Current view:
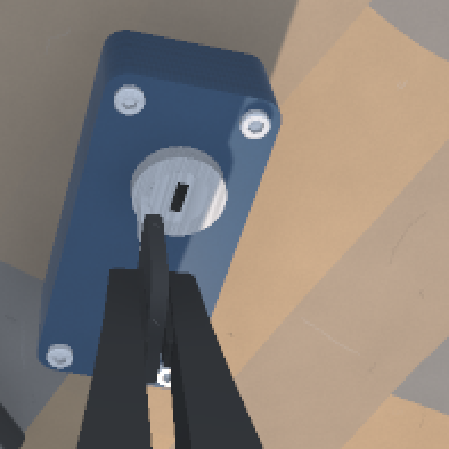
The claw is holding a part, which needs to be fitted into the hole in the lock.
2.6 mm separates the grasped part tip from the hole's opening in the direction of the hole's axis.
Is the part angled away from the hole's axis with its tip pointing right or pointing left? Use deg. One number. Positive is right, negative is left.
0
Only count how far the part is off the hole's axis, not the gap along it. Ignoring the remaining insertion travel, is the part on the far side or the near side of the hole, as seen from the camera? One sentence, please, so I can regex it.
It is on the near side.
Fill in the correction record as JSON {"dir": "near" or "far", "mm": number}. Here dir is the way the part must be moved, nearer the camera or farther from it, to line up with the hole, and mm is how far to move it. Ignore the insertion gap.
{"dir": "far", "mm": 1.5}
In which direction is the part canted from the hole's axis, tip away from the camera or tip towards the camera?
away
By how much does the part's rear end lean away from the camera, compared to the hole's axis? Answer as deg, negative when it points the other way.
-2
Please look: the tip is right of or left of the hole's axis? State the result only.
left
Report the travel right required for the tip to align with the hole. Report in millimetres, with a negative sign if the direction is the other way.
7.8
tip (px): [142, 202]
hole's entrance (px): [179, 197]
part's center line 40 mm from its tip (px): [152, 332]
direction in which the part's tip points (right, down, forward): [0.02, -0.43, 0.90]
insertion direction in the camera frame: [0.02, -0.47, 0.88]
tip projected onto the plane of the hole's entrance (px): [141, 195]
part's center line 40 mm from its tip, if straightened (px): [152, 339]
